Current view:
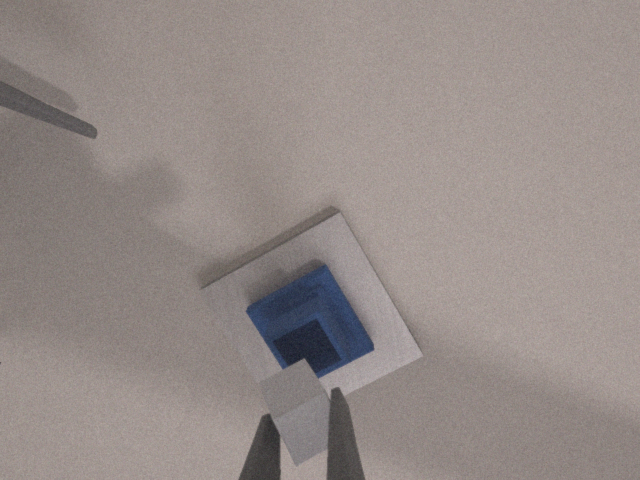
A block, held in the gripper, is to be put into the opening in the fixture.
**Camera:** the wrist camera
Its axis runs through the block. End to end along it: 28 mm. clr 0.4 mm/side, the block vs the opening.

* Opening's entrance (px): (307, 350)
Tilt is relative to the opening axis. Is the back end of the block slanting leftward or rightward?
It slants rightward.
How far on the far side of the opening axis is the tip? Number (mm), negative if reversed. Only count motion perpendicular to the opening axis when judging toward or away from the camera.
9
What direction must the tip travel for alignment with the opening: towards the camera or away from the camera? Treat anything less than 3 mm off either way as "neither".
Towards
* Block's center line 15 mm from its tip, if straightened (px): (287, 416)
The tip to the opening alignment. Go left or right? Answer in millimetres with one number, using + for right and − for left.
3
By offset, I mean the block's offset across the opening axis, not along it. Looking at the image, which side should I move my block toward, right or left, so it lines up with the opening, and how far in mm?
Right, 3 mm
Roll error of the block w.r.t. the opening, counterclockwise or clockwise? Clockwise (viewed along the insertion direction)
Clockwise
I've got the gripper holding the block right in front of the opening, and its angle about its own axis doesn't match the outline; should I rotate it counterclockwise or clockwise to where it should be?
Rotate it 7° counterclockwise.
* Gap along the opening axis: 14 mm
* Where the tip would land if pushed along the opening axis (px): (295, 371)
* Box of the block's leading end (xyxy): [260, 360, 322, 422]
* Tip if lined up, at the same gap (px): (304, 369)
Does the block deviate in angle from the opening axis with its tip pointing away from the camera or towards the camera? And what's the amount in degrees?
9 deg away
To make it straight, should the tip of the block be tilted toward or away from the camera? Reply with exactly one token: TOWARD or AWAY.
TOWARD
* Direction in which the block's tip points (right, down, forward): [-0.23, -0.12, 0.97]
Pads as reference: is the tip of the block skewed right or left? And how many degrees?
17 deg left
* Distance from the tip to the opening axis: 9 mm
